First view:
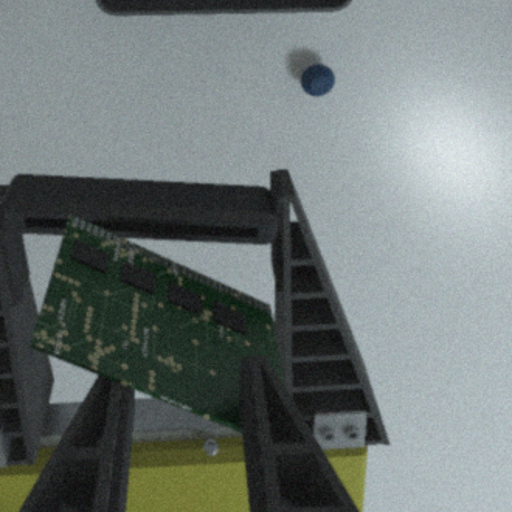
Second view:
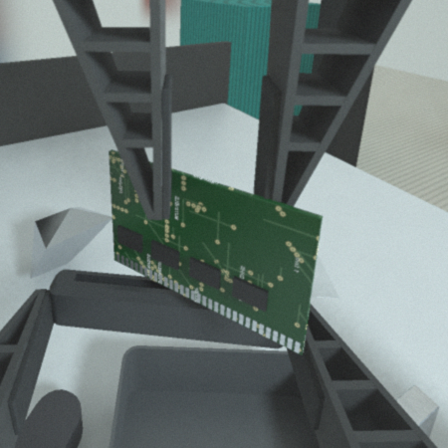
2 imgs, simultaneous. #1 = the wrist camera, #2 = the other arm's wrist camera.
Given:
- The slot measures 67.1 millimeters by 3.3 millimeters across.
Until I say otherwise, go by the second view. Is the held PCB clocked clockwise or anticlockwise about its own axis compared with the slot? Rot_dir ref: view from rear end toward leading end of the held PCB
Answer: clockwise

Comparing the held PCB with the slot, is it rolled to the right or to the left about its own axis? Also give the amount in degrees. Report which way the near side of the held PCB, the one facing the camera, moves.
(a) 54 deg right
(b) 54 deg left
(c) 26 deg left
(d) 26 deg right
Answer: c
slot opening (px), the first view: [142, 227]
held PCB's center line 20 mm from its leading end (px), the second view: [197, 247]
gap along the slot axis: 4 mm

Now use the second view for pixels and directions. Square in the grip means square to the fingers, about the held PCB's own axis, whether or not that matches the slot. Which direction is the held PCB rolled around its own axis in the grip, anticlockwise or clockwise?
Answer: clockwise
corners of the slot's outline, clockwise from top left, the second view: [76, 273], [269, 291], [270, 299], [73, 280]
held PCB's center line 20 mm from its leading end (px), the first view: [171, 316]
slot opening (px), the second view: [169, 285]
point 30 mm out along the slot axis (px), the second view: [170, 210]

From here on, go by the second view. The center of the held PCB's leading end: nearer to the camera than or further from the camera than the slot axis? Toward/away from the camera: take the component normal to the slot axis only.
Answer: nearer

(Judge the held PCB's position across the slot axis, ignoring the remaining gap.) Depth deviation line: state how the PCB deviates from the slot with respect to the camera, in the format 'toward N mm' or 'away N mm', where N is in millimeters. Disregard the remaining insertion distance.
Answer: toward 9 mm
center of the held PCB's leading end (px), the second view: [196, 299]
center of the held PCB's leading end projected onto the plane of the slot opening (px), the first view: [172, 253]
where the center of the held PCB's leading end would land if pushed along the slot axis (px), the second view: [195, 309]

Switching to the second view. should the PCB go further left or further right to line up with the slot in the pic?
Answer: further left
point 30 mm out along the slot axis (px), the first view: [134, 306]
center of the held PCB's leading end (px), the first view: [172, 262]
